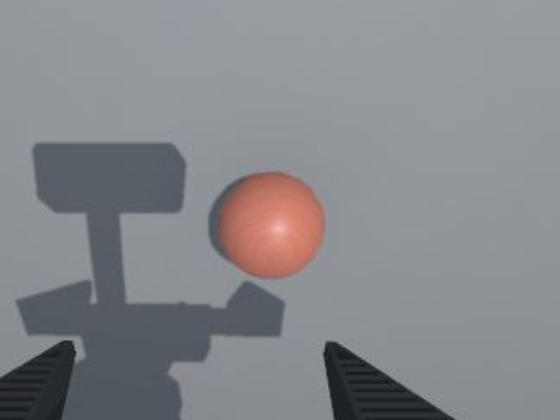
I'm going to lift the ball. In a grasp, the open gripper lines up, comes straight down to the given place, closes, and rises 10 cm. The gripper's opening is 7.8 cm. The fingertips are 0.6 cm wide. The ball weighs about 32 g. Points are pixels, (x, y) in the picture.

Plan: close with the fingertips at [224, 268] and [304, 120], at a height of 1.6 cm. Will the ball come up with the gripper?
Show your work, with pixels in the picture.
Way in: clear.
The fingers overlap it by 3.0 cm from their tips.
Width at the pads: 4.5 cm
Once gripped, the pads press on it about 10° from head-on.
Weight: about 32 g
Center of mass: [270, 226], 0.8 cm horizontally from the middle of where it's gripped
The pads can hold that.
Answer: Yes
